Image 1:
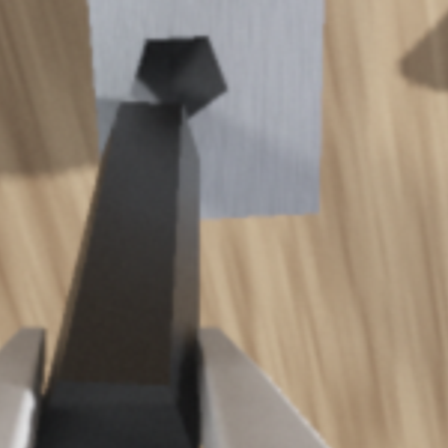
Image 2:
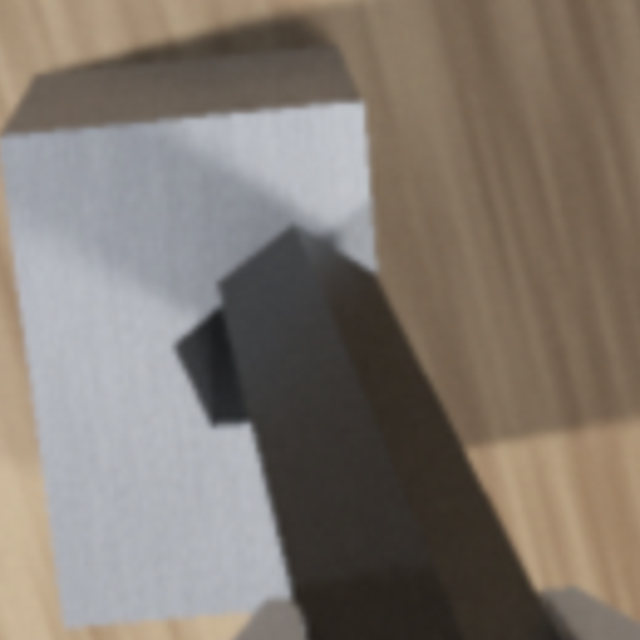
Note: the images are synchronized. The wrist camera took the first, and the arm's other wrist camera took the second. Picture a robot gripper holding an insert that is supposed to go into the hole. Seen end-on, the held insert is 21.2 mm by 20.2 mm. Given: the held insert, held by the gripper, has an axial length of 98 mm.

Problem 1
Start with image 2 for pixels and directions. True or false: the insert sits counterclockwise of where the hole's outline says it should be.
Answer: False.
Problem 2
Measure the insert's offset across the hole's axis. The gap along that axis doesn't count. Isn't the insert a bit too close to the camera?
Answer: Yes
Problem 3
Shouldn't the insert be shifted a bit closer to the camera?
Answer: No
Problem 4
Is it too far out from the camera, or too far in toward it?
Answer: Too far in toward the camera, 11 mm.
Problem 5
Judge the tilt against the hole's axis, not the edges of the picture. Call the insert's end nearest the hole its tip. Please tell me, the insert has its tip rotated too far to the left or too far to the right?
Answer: Too far to the left.
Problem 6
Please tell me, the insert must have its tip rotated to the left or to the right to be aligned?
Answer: To the right.
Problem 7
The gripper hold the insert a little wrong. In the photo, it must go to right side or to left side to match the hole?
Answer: Left side
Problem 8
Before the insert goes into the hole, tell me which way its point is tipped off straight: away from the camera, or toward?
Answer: Toward
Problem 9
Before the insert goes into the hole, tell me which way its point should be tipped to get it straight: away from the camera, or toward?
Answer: Away
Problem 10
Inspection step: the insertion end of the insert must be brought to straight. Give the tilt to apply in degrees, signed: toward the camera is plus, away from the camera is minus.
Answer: -3°
